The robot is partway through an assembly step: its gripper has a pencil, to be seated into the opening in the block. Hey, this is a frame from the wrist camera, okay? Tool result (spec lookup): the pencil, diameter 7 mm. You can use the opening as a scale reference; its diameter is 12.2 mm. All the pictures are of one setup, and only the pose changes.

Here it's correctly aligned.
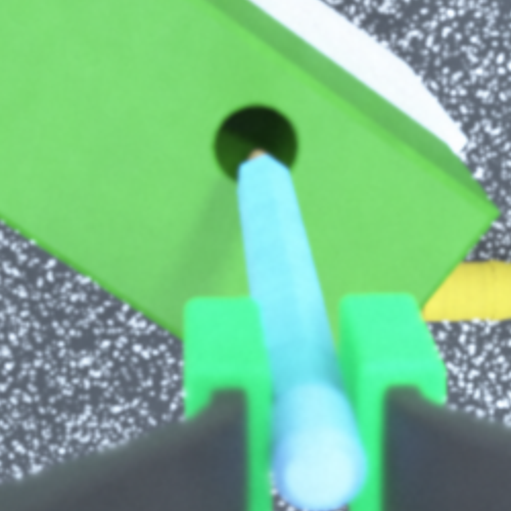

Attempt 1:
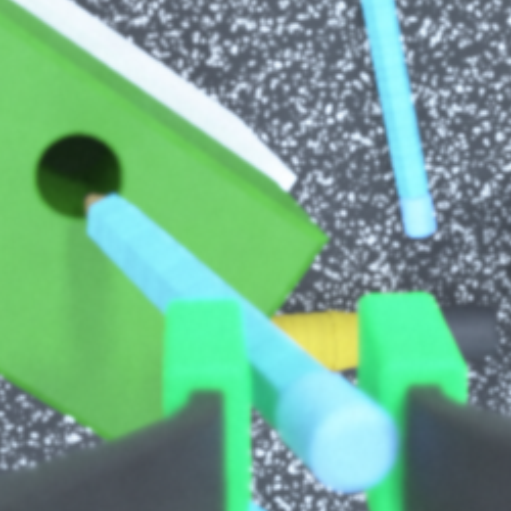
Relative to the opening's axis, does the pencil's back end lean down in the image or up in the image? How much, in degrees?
0°
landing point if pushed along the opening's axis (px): [86, 197]
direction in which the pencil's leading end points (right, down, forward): [-0.29, -0.24, 0.93]

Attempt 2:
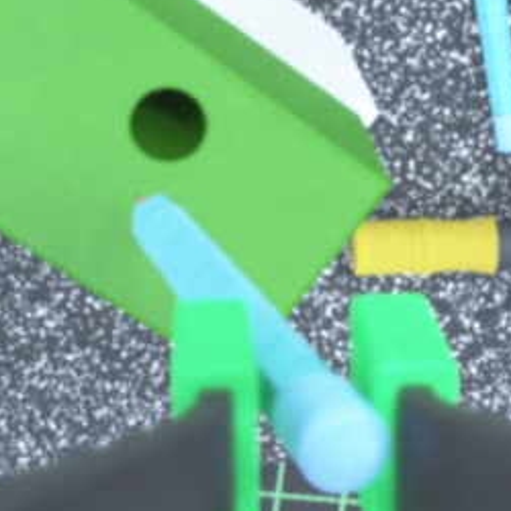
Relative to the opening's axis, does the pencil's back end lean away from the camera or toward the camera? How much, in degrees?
toward, 8°
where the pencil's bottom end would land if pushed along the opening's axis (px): [142, 147]
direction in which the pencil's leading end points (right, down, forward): [-0.21, -0.24, 0.95]

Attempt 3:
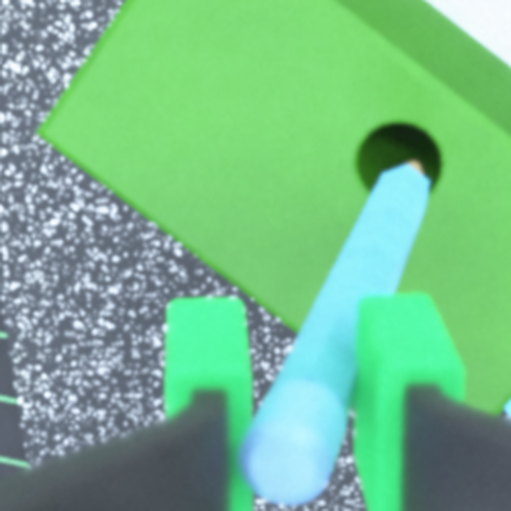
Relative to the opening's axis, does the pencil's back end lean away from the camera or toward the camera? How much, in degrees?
toward, 2°
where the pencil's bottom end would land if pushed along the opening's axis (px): [416, 160]
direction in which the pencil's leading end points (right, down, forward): [0.23, -0.30, 0.92]

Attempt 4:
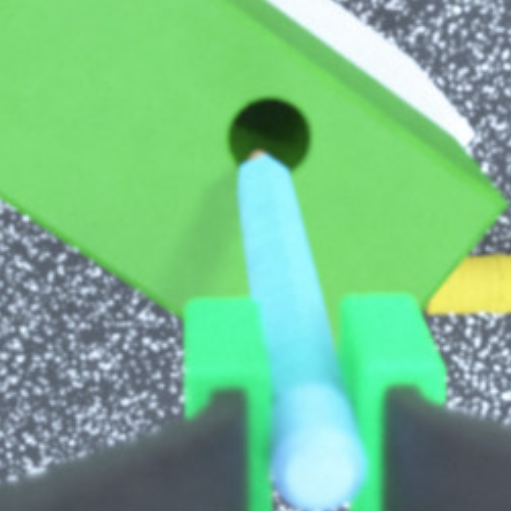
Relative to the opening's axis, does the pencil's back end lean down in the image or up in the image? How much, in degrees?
0°
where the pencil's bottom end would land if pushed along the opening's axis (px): [254, 140]
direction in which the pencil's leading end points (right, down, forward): [-0.02, -0.32, 0.95]

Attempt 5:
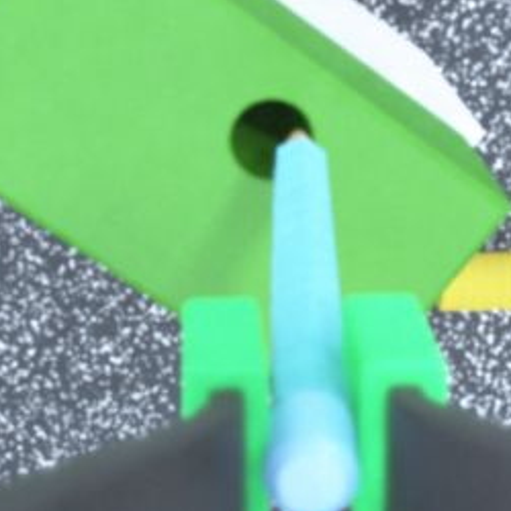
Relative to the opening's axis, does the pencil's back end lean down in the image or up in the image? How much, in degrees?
down, 1°
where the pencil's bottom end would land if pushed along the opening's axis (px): [296, 122]
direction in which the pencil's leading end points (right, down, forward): [0.05, -0.36, 0.93]

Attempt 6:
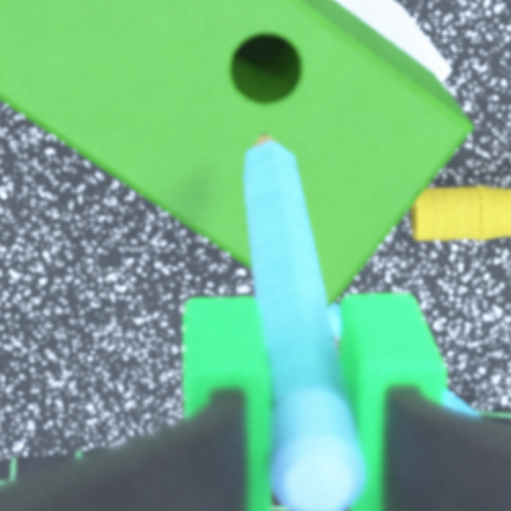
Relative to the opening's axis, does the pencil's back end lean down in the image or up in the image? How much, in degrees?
0°
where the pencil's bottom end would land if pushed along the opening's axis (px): [253, 71]
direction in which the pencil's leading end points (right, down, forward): [-0.01, -0.35, 0.94]

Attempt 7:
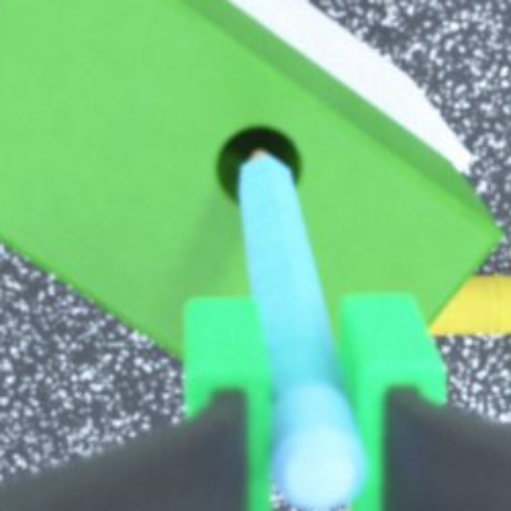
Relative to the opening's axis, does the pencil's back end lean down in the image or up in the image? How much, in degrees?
0°
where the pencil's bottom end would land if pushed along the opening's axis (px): [258, 151]
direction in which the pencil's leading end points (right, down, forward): [-0.01, -0.32, 0.95]
